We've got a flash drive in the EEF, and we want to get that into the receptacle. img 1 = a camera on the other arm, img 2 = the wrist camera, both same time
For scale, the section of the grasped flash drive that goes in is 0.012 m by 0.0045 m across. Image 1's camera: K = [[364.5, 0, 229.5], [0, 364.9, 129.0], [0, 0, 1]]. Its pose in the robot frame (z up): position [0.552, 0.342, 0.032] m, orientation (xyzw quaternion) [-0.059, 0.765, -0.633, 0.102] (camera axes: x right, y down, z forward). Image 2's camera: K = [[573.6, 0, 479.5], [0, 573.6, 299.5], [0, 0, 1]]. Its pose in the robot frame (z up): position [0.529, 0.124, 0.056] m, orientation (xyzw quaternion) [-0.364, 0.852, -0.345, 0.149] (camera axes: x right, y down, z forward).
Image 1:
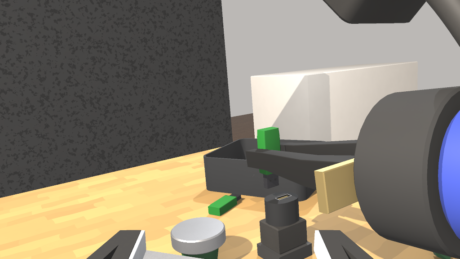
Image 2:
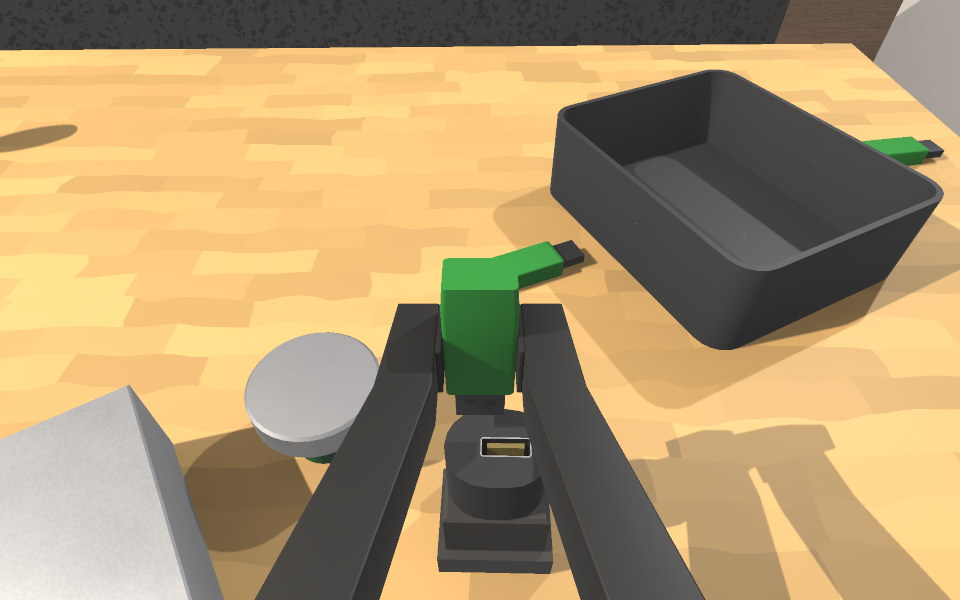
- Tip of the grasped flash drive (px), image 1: (271, 186)
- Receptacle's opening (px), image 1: (283, 196)
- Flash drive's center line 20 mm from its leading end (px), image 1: (269, 162)
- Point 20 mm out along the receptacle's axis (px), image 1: (282, 172)
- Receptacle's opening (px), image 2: (505, 447)
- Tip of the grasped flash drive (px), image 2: (480, 407)
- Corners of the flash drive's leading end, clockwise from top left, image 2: (456, 400), (503, 400), (504, 415), (456, 415)
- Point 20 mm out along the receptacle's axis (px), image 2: (508, 402)
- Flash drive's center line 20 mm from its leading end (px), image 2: (480, 358)
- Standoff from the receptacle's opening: 9 mm
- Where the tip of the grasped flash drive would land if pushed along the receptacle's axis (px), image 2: (480, 426)
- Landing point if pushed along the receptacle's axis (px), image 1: (272, 197)
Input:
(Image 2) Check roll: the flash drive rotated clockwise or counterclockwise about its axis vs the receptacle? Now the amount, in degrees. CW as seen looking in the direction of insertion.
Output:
1.2° counterclockwise
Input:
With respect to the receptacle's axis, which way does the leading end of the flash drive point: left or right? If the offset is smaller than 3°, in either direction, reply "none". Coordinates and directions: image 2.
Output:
none
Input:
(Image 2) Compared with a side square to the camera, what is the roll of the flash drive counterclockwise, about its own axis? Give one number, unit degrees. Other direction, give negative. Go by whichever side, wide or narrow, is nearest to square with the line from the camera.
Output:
-0.1
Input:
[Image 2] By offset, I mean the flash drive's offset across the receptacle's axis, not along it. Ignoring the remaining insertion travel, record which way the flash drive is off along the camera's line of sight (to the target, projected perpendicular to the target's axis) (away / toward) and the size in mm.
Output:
Away, 6 mm
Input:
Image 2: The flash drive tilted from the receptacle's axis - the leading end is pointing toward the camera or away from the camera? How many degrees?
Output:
0.0°
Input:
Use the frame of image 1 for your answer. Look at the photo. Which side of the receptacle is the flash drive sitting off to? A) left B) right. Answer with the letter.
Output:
A
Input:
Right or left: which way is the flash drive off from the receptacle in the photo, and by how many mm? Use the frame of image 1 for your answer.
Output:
Left, 9 mm
